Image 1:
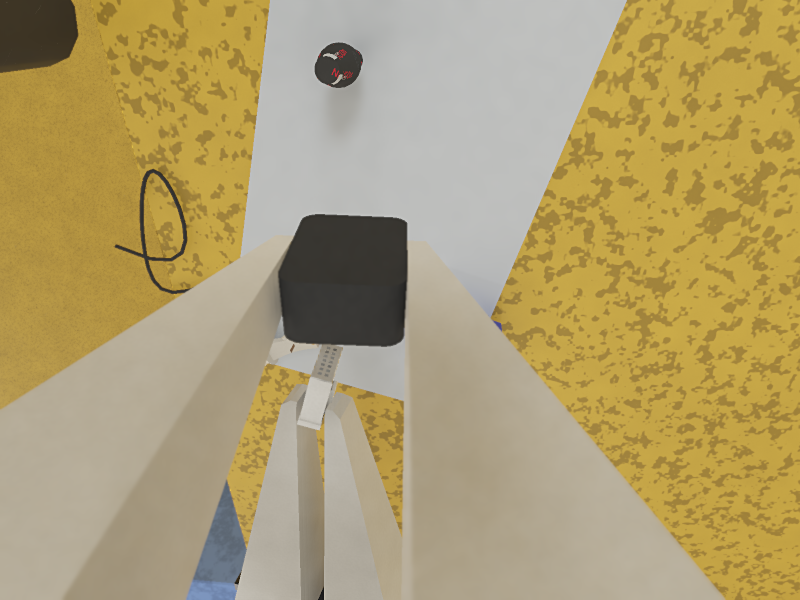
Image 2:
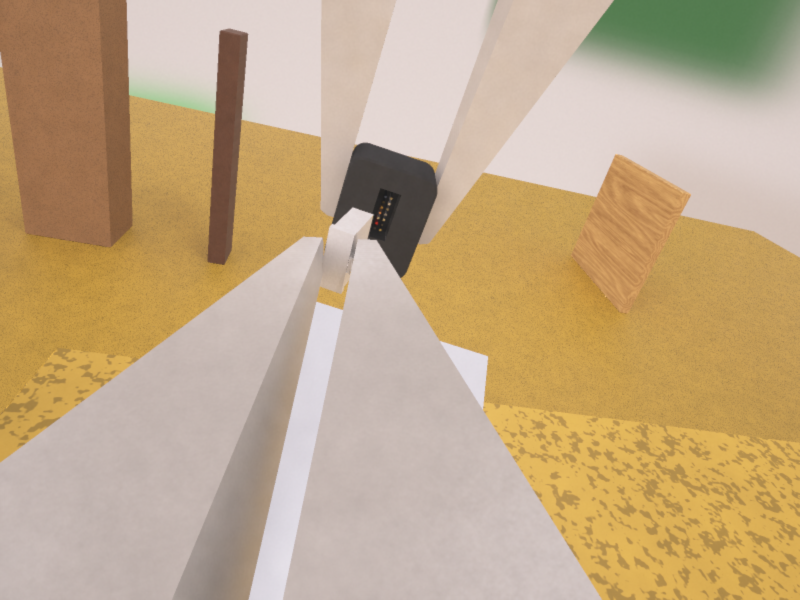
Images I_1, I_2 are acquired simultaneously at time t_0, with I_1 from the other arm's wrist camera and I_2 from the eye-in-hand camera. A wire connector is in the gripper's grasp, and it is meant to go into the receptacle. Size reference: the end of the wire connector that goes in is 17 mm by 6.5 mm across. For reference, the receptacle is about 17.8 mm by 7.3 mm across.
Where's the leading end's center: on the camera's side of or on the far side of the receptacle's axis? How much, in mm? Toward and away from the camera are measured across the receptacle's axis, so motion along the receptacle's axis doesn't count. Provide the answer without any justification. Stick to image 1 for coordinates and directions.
far side, 1.9 mm

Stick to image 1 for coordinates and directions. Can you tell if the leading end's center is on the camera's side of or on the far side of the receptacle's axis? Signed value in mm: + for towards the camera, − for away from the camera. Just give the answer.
-1.9
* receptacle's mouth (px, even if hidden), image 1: (350, 309)
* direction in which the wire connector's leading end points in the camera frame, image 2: [0.24, -0.46, 0.85]

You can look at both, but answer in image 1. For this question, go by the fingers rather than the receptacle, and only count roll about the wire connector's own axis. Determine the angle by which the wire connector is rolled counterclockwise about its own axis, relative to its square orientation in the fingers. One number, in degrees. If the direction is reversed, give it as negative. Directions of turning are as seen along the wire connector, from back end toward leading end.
-11.9

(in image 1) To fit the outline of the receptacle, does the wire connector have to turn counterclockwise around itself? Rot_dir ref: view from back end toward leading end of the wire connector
no
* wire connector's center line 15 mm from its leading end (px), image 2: (340, 255)
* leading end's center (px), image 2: (357, 236)
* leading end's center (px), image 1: (327, 361)

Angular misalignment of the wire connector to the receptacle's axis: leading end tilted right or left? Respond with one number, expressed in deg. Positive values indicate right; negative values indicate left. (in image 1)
13.8

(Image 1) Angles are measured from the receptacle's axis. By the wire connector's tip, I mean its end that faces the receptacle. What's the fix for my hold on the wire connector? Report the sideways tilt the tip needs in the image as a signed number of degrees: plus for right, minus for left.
-13.8°

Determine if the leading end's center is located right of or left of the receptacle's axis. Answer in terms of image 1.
left
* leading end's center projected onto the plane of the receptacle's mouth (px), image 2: (361, 211)
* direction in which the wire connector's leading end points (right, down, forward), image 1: [0.28, -0.80, -0.53]
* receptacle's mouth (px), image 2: (382, 215)

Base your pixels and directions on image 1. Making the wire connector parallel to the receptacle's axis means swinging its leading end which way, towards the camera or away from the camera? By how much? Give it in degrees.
away, 2.8 deg

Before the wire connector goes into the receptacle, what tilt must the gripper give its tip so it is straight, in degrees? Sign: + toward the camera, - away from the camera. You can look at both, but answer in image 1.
-2.8°
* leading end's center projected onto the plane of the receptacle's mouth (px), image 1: (325, 306)
